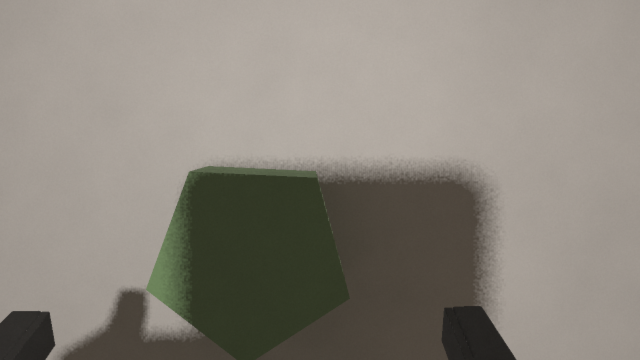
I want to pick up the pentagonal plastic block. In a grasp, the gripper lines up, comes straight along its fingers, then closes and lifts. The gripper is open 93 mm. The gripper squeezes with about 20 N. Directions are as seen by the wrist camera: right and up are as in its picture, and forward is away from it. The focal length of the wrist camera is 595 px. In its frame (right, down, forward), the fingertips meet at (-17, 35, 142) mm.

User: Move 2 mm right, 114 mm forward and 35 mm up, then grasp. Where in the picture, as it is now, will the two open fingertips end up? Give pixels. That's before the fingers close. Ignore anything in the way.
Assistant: (176, 181) and (392, 179)

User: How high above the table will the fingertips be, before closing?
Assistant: 9 mm

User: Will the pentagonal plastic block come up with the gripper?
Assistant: Yes.
